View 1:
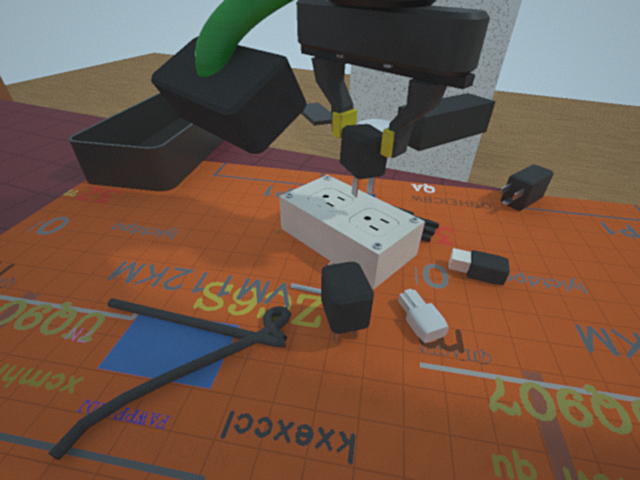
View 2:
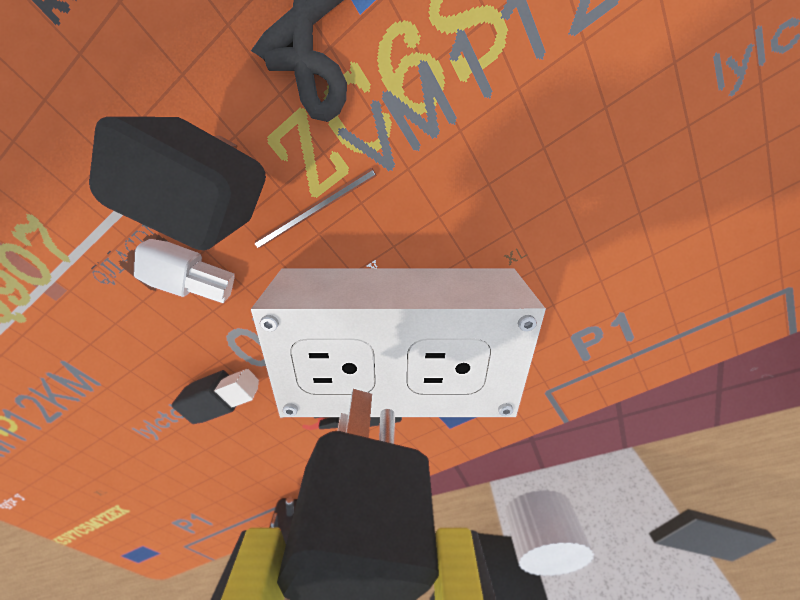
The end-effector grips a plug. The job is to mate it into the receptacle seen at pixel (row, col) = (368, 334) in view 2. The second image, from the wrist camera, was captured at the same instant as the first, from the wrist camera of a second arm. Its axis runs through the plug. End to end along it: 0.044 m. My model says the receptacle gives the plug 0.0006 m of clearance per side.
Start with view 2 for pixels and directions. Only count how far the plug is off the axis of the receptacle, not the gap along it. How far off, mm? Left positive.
-15 mm

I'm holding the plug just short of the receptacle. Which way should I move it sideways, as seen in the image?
Left.

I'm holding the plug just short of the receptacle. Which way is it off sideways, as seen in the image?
Right.

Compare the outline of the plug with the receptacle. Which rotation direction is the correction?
Counterclockwise

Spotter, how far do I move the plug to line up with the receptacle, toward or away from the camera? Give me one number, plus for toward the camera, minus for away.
-4 mm

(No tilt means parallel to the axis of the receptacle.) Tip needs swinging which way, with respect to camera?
Away from the camera.
